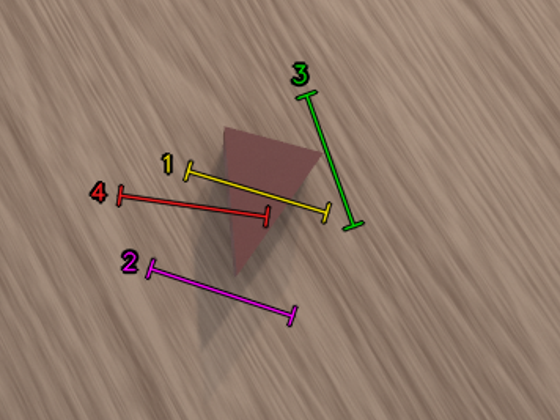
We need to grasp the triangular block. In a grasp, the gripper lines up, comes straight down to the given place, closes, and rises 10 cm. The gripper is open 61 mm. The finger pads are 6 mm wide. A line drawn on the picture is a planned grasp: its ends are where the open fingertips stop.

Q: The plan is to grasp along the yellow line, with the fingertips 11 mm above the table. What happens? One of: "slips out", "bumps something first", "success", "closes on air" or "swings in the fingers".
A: success
